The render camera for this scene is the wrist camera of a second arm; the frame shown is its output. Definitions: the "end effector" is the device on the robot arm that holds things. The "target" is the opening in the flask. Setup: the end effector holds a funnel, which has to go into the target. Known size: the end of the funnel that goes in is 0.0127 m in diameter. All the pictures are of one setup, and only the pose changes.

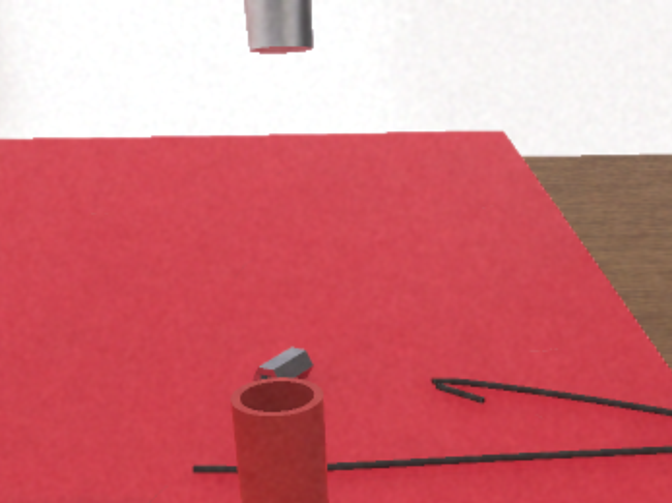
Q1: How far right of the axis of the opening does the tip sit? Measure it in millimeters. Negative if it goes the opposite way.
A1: 5

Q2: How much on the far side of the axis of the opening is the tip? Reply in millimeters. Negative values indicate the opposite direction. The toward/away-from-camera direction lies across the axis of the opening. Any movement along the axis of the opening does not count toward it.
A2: 0
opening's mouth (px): x=277, y=396
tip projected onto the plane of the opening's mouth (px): x=301, y=393
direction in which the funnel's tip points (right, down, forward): [0.04, 0.95, 0.30]

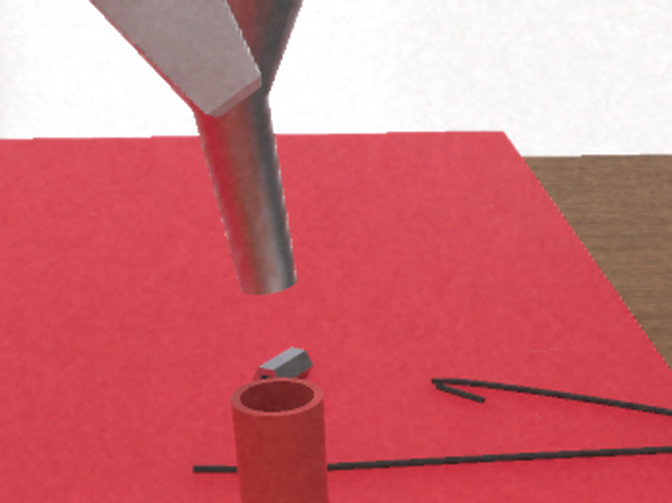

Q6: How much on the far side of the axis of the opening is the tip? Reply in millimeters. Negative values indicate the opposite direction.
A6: 2
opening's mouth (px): x=277, y=396
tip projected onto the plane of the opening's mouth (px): x=276, y=390
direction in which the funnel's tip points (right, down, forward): [0.15, 0.86, 0.48]

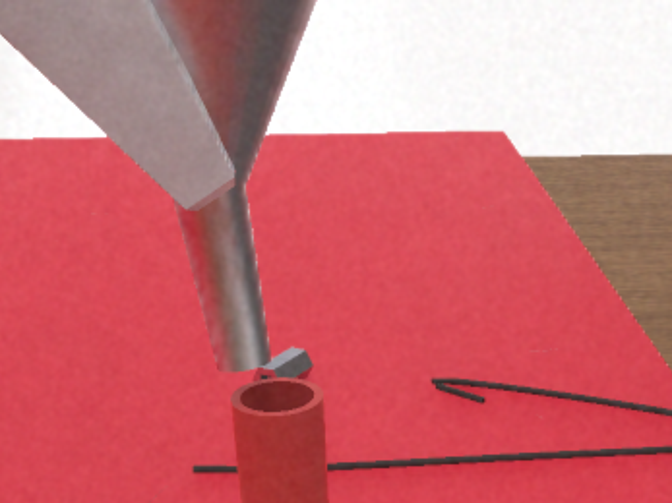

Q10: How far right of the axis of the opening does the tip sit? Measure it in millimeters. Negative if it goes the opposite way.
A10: -5

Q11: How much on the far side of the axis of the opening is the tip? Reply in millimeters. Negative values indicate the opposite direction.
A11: 2
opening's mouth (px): x=277, y=396
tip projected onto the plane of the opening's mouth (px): x=247, y=393
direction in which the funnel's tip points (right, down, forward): [0.14, 0.92, 0.36]
